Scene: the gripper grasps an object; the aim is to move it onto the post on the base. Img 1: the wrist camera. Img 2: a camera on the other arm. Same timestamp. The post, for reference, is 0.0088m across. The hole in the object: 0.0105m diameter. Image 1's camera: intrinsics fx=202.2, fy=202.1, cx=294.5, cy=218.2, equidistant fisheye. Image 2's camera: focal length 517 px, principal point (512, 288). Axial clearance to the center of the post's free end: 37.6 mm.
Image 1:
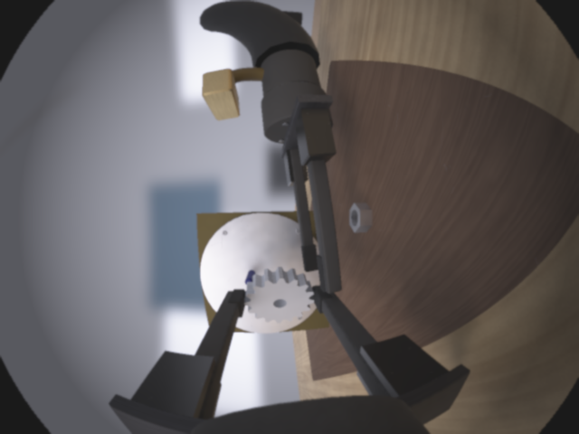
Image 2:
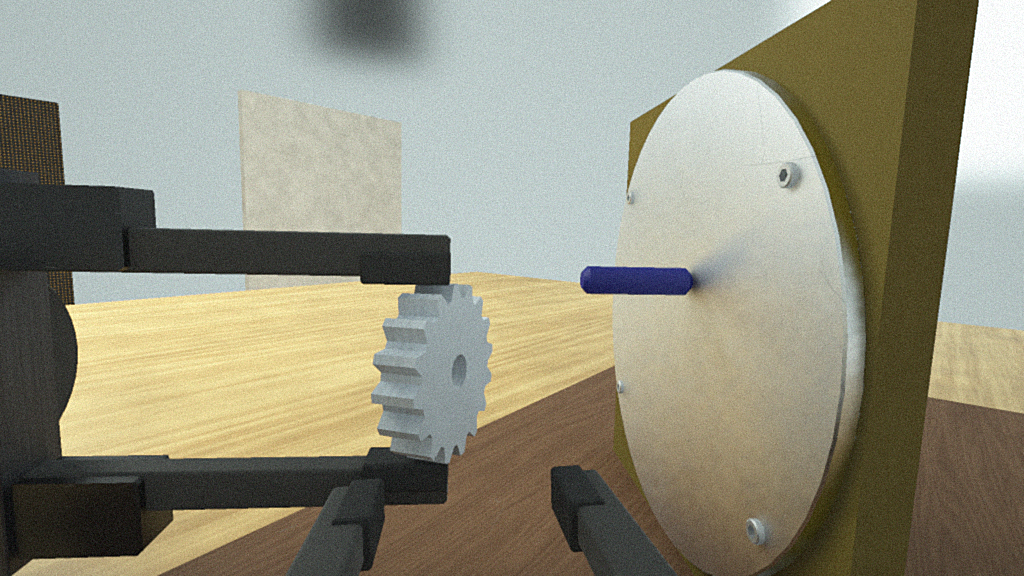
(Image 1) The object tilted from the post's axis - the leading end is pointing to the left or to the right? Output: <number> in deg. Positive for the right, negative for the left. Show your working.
Leading end at (278, 291)
10 mm back along its center line: (279, 300)
If it were straight, that would be at (279, 296)
The difference has a component of 1.2 px to the right
At about 1.29 px/mm, that's 1.2 / 1.29 = 0.9 mm
Its back end leans asin(0.9 / 10) = 5° that way, so its leading end points to the left
Answer: -5
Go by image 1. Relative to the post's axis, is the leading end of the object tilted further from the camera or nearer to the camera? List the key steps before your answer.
If it were straight, the object would be seen about 22° from end-on
It's seen about 47° from end-on
Its back end leans 47 - 22 = 25° further from the camera, so its leading end points nearer to the camera
Answer: Nearer
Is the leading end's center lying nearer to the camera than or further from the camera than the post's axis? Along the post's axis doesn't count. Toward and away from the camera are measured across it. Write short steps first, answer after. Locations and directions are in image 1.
Image 1: leading end at (278, 291), post at (248, 282)
Image 2: leading end at (459, 371), post at (581, 280)
Let g be the gap along the axis, d the offset away from image 1's camera, and s the offset to the right in image 1
s ≈ 27.2 mm
In image 1 it looks 0.2 mm out along the axis: 0.34 g + 0.92 d - 0.18 s = 0.2
In image 2 it looks 36.5 mm out along the axis: 0.97 g + 0.22 d + 0.06 s = 36.5
Solving: g = 37.9 mm, d = -8.5 mm
Answer: Nearer
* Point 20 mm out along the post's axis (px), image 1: (246, 289)
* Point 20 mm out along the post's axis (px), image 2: (518, 278)
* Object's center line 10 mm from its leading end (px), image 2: (430, 368)
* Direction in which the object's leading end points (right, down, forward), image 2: [0.94, 0.04, -0.34]
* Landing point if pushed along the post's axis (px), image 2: (580, 371)
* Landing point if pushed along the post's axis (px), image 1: (276, 278)
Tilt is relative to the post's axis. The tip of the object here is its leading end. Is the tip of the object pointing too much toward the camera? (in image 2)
Yes
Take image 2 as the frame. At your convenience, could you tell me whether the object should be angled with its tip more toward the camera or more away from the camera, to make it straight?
Away
